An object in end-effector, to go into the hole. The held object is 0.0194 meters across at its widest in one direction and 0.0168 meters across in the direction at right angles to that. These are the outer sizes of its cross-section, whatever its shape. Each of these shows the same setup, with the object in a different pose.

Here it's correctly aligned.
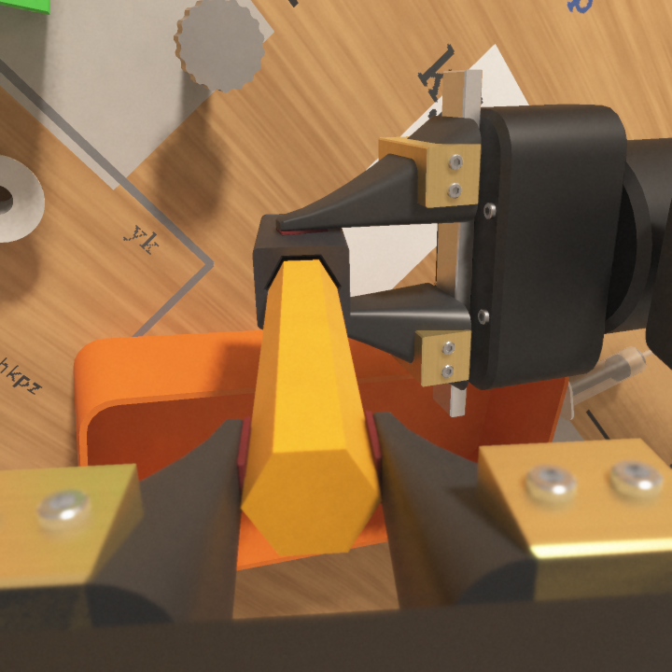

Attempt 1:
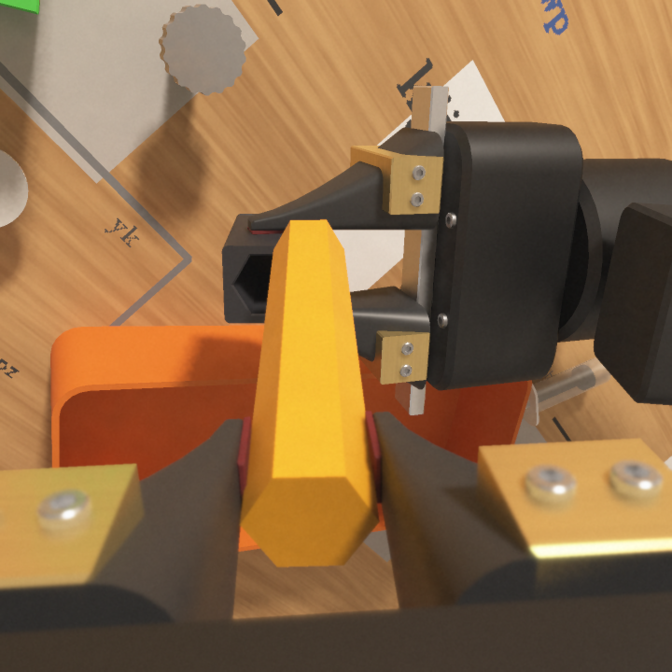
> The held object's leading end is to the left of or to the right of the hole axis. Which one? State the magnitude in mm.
right, 12 mm

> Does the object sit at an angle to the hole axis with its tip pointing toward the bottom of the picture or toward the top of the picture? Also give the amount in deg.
up, 8 degrees

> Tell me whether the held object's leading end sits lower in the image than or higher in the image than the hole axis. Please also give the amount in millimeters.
higher, 14 mm

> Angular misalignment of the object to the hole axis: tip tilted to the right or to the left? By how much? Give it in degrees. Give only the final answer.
right, 1 degree

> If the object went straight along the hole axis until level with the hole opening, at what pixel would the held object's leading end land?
(308, 239)

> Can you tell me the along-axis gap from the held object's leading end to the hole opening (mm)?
13 mm

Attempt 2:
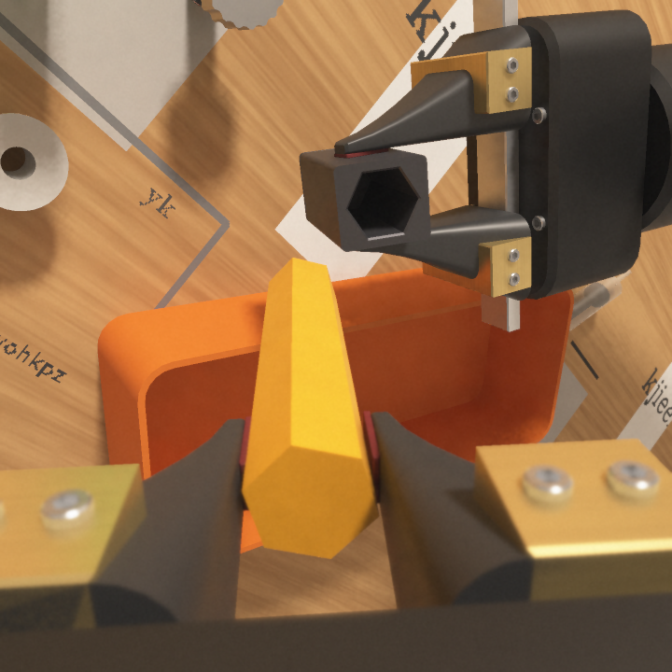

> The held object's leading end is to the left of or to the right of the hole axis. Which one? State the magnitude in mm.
left, 24 mm

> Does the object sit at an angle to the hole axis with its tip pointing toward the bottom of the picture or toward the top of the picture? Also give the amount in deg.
up, 1 degree

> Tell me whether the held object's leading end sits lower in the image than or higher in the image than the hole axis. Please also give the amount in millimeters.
lower, 23 mm

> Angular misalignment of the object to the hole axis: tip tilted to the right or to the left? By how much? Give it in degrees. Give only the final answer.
right, 10 degrees

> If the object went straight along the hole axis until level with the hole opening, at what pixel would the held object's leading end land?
(301, 287)

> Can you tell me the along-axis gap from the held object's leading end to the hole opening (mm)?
2 mm

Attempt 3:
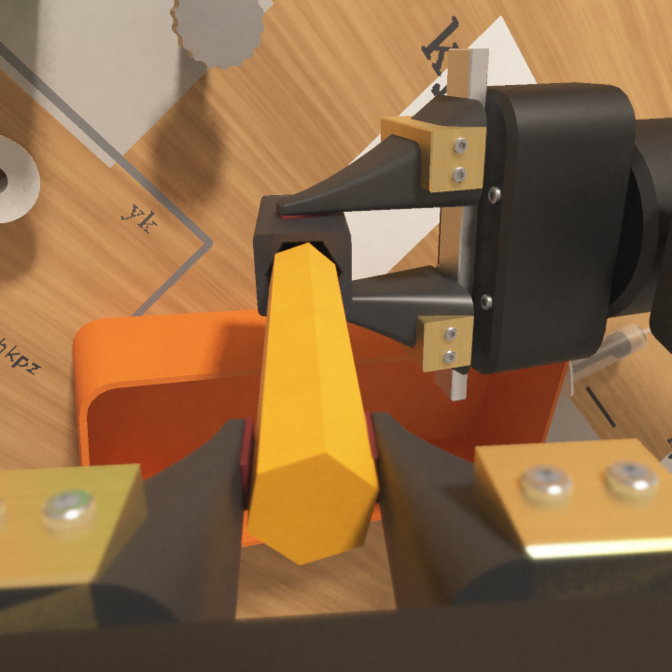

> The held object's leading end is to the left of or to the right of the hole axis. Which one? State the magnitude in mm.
0 mm

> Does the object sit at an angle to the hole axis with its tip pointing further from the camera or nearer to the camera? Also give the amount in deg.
0 degrees

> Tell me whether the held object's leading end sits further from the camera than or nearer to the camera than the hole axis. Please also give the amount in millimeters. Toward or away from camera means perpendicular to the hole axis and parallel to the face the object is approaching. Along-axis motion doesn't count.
0 mm

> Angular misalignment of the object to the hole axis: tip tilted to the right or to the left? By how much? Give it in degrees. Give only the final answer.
0 degrees

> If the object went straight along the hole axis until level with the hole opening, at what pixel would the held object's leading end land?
(302, 275)

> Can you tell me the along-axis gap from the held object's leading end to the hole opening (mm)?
0 mm

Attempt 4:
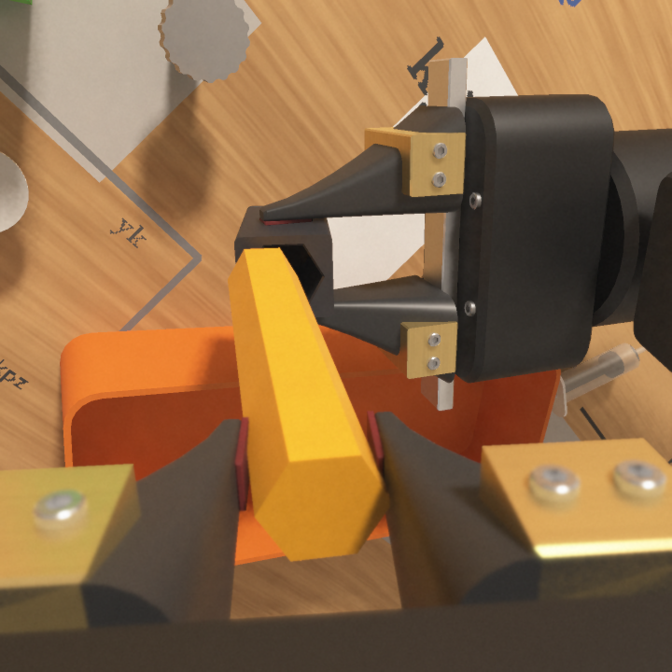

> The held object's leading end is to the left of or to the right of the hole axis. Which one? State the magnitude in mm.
left, 6 mm

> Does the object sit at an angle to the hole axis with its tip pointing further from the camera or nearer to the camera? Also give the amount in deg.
nearer, 2 degrees

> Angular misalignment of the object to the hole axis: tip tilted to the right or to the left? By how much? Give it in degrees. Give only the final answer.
left, 8 degrees

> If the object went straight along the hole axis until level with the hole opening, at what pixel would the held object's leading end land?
(263, 276)

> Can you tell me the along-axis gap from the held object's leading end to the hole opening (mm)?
1 mm

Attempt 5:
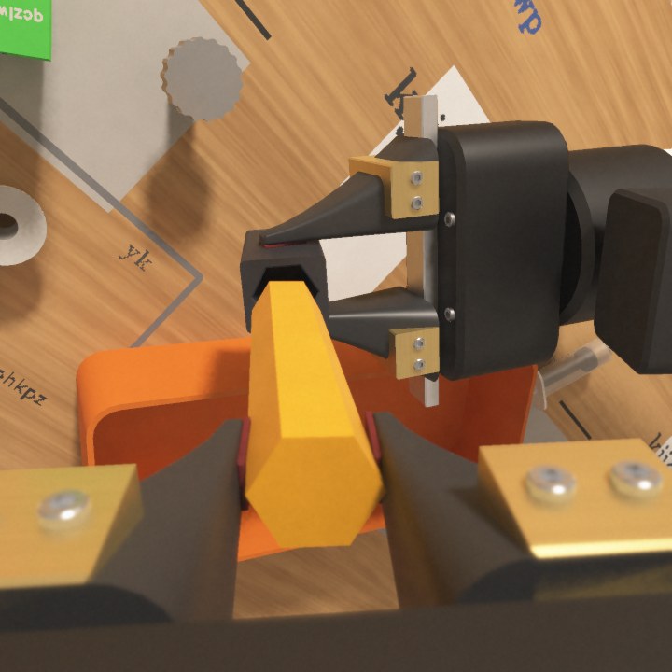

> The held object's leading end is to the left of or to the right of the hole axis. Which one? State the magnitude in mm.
0 mm

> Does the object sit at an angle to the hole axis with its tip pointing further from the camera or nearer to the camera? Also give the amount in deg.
further, 3 degrees

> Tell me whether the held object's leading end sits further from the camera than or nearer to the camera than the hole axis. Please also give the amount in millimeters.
nearer, 2 mm

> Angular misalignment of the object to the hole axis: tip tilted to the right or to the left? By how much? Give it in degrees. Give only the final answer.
left, 1 degree

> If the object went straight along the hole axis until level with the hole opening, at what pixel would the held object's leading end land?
(284, 288)

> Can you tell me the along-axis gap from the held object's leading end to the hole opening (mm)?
23 mm

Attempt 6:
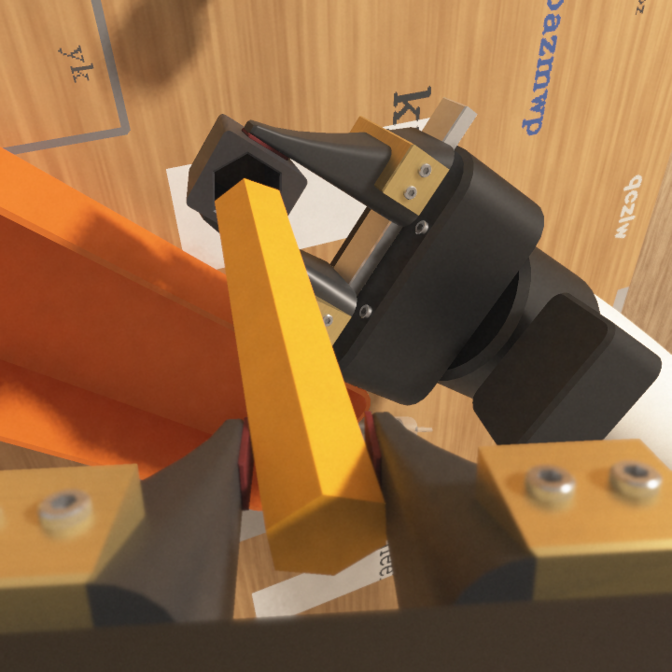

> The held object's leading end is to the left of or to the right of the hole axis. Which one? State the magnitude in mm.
0 mm

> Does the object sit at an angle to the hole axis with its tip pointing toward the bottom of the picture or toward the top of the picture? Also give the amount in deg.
up, 14 degrees

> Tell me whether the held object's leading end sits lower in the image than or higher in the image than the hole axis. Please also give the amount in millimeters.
lower, 2 mm

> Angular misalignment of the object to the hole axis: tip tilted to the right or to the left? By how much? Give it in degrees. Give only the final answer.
left, 2 degrees

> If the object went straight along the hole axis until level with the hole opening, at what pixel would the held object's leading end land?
(246, 200)

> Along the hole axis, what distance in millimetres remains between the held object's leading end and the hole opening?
Hard to tell from nearly end-on: about 12 to 32 mm. A side view would help.

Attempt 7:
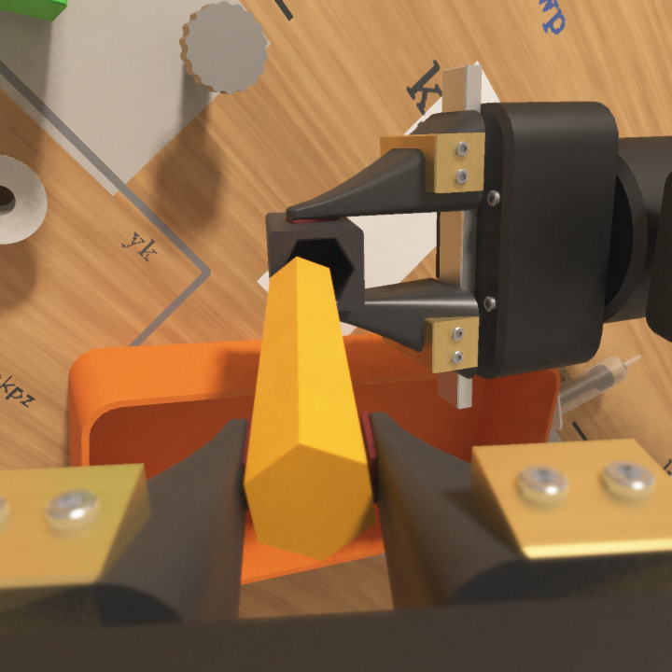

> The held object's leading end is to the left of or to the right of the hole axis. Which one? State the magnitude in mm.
left, 5 mm

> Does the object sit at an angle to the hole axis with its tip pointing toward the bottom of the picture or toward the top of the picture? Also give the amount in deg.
up, 4 degrees

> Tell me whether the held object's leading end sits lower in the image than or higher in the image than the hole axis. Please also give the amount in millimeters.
lower, 4 mm

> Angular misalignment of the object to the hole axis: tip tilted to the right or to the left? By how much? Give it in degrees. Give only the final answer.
right, 3 degrees

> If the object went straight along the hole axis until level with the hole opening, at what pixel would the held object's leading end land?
(301, 286)

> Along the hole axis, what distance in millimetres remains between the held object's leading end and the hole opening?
Hard to tell from nearly end-on: about 0 to 21 mm. A side view would help.
